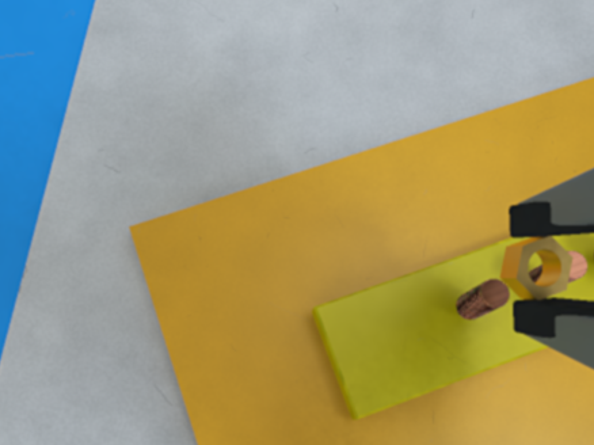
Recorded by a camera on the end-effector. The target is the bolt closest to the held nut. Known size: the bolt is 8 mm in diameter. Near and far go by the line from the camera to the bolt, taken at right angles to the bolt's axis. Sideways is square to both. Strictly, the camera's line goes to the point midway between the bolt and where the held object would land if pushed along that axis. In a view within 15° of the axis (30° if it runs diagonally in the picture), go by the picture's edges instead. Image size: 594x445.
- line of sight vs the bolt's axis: 25°

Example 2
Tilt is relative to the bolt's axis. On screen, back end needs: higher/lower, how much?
Higher, 17°

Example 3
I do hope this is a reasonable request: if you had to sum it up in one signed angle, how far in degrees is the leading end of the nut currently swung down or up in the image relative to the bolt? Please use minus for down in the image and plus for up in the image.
+17°
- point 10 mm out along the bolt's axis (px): (511, 284)

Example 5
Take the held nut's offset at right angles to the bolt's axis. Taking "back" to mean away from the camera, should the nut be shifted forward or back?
forward
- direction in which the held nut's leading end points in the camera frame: [-0.19, -0.02, 0.98]
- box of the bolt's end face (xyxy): [480, 278, 510, 307]
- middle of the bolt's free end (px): (495, 292)
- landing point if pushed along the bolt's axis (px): (500, 282)

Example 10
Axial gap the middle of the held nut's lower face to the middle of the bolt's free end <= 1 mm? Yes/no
no
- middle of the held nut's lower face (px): (526, 267)

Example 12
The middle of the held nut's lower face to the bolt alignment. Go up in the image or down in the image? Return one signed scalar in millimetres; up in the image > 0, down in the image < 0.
-2
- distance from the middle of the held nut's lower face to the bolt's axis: 3 mm
